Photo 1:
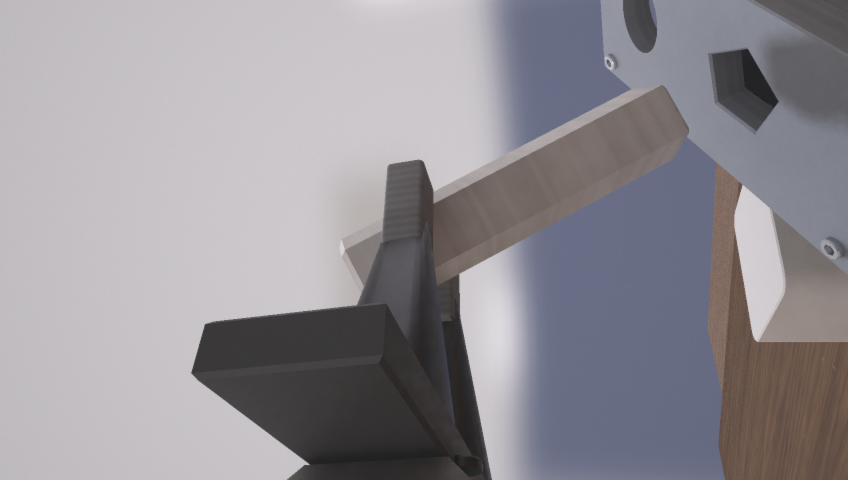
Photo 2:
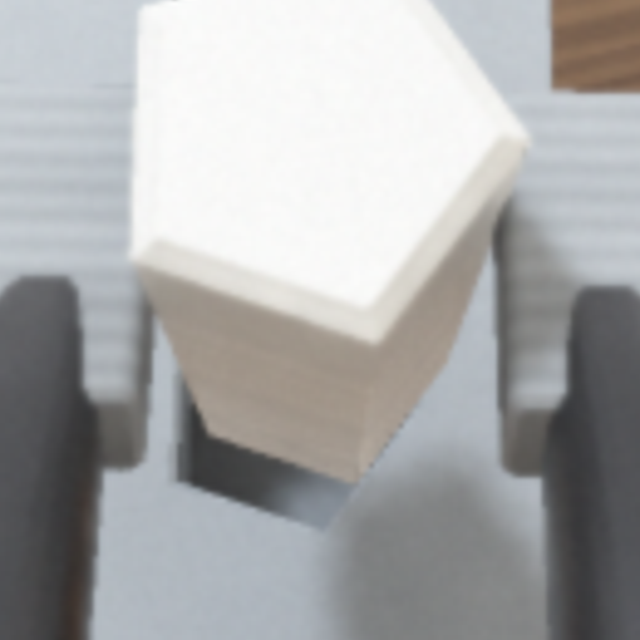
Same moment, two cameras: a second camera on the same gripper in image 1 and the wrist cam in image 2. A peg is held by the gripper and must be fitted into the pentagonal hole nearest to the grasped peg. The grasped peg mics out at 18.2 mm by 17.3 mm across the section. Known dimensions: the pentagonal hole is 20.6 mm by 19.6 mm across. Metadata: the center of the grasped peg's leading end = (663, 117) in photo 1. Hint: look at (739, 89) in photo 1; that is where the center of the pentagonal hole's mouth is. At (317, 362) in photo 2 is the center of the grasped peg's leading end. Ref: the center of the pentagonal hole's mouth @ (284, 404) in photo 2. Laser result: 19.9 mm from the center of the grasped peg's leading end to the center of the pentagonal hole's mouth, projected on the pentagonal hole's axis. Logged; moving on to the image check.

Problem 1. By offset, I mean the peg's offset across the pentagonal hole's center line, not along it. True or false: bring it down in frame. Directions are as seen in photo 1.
True
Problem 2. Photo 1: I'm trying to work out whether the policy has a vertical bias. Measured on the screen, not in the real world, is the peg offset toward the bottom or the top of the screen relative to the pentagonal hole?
Top
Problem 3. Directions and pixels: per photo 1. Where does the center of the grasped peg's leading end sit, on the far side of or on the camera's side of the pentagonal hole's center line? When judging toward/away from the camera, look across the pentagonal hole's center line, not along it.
camera's side
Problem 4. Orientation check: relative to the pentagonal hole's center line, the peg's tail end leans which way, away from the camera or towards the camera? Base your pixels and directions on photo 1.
towards
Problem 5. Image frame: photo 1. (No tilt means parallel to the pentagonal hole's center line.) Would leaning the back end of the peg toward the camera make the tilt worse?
Yes
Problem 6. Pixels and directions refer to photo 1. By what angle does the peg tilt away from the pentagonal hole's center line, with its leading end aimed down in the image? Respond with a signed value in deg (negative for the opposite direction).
0.4
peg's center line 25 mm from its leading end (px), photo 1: (564, 169)
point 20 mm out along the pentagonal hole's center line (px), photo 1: (662, 130)
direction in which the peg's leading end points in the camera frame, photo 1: [0.88, -0.46, 0.10]
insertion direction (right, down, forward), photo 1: [0.88, -0.47, 0.02]
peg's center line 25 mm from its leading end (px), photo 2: (316, 310)
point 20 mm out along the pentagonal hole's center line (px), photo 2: (263, 361)
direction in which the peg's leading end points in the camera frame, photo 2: [-0.01, 0.20, 0.98]
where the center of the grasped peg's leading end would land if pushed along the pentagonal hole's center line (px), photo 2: (333, 405)
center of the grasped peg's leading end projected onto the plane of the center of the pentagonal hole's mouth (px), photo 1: (742, 75)
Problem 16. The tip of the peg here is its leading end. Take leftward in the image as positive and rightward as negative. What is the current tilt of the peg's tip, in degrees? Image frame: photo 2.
3.6°
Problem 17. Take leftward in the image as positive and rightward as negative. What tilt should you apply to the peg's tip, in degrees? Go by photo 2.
-3.6°
